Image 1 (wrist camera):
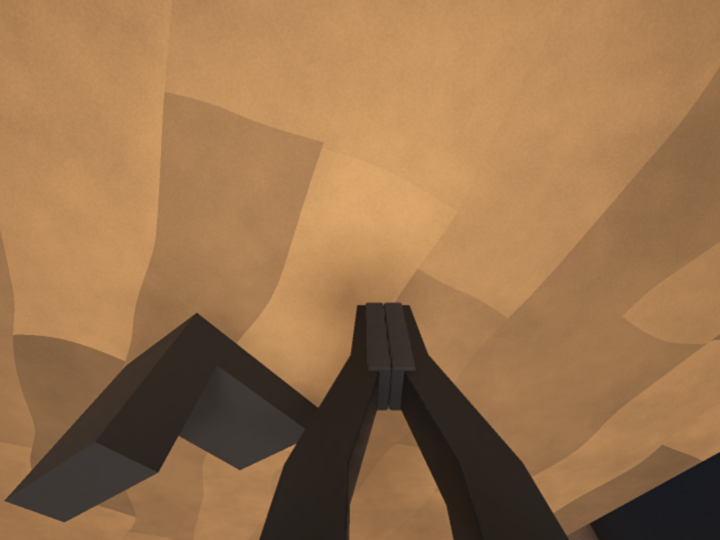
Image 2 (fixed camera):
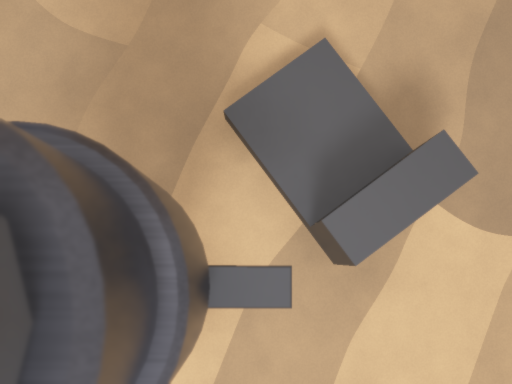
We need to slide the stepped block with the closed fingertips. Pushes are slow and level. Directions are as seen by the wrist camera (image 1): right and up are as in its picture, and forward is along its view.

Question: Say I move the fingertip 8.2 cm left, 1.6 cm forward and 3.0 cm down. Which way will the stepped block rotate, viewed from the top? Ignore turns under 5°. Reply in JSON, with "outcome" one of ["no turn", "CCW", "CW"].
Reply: {"outcome": "CCW"}

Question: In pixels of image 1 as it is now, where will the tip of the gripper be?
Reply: (207, 378)

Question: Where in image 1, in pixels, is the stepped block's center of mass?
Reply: (189, 408)

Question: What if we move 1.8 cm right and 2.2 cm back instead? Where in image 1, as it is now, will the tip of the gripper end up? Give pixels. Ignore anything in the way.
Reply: (438, 333)
